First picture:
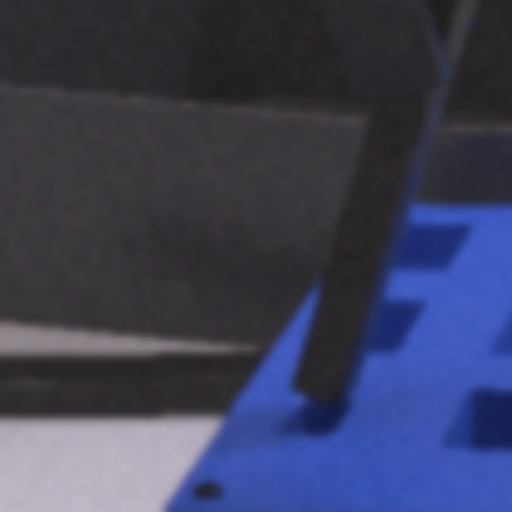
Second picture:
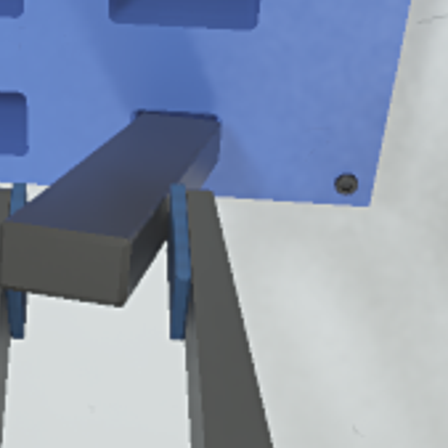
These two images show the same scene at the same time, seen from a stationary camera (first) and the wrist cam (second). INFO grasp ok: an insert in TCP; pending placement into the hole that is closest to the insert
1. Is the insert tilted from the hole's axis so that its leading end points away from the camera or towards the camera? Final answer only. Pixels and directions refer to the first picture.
towards
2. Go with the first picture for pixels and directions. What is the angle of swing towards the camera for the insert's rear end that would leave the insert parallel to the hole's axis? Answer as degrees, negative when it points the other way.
+3.4
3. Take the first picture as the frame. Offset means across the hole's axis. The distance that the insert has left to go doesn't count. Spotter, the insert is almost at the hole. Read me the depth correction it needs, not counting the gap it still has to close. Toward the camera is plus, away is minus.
-1.5 mm
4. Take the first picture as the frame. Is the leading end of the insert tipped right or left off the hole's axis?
left
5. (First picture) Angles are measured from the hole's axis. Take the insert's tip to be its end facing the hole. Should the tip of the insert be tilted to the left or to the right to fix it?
The tip should be tilted to the right.
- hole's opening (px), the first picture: (314, 414)
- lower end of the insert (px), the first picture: (322, 391)
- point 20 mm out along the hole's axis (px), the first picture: (301, 300)
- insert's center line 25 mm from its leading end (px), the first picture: (365, 250)
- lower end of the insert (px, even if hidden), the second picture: (179, 138)
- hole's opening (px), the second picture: (175, 134)
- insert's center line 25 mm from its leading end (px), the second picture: (155, 164)
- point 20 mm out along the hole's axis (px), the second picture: (170, 191)
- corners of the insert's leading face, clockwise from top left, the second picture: (145, 116), (218, 125), (214, 159), (142, 150)
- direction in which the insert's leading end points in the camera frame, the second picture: [0.25, -0.23, 0.94]
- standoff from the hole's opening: 4.6 mm
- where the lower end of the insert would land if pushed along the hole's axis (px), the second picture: (180, 125)
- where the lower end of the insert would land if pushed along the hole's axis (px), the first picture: (325, 417)
